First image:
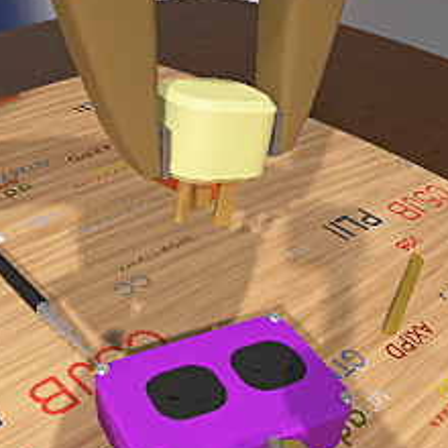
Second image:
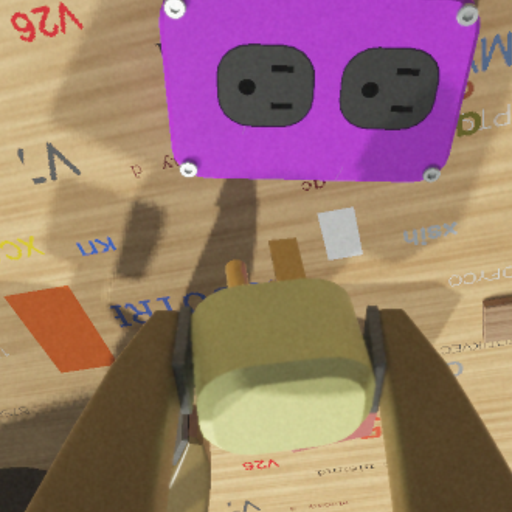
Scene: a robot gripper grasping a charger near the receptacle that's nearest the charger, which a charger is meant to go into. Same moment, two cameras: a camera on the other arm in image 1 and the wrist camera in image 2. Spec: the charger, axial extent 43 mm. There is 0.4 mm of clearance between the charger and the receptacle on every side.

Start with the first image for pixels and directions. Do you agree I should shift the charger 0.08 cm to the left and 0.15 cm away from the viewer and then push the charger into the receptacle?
Not yet. Tilt the charger's tail end 7° to the left and 4° toward the viewer, pivoting on its tip. Twist it 2° clockwise, as seen from its tail end. Then make that move, and guide it straight in.
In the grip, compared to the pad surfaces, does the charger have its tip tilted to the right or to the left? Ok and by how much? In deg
left, 8°
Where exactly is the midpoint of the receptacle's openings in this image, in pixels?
[186, 390]
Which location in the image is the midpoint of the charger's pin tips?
[195, 218]
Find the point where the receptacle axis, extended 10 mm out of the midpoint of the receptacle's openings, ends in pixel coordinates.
[187, 372]
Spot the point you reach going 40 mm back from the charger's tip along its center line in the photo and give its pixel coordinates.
[215, 99]
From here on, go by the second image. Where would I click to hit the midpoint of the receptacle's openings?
[265, 87]
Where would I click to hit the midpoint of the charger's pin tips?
[260, 263]
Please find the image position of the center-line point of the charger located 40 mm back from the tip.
[286, 404]
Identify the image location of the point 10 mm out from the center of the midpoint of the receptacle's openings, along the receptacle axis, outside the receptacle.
[265, 104]
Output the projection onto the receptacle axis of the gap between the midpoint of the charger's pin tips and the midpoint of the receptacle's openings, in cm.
7.90 cm
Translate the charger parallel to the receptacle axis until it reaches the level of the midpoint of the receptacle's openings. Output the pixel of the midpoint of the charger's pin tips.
[265, 92]
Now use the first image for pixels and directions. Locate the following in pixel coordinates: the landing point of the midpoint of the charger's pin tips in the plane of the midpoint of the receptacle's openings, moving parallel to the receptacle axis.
[188, 393]
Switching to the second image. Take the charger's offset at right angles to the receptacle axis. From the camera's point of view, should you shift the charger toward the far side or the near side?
The near side
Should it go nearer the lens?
Yes
